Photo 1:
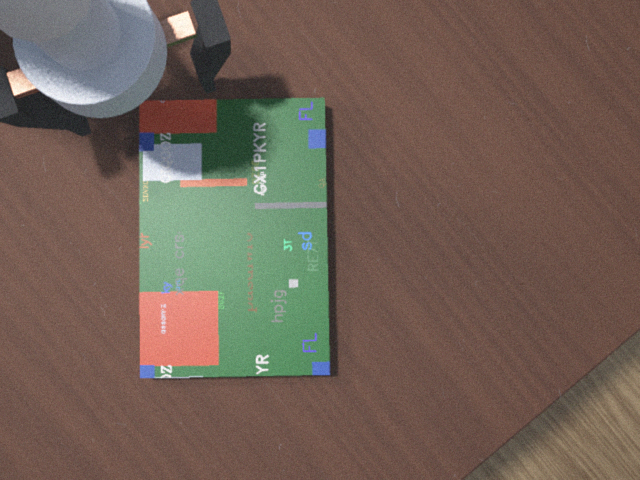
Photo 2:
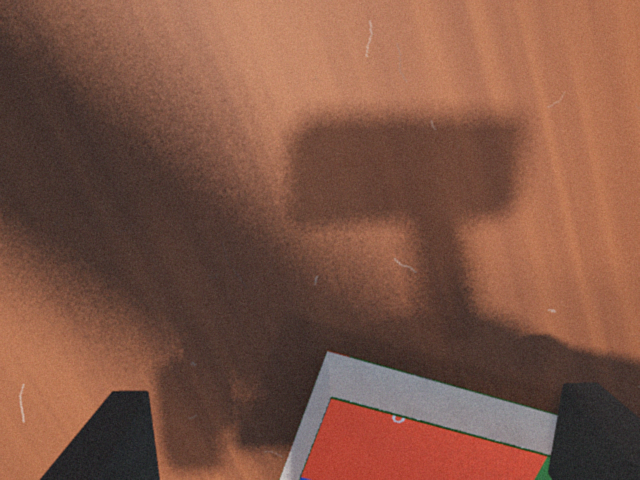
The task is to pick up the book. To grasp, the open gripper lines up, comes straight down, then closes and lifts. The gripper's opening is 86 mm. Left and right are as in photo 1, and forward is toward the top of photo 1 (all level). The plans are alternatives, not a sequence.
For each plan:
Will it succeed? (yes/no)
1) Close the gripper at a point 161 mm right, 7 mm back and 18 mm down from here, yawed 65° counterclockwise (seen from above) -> no
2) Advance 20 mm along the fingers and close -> no
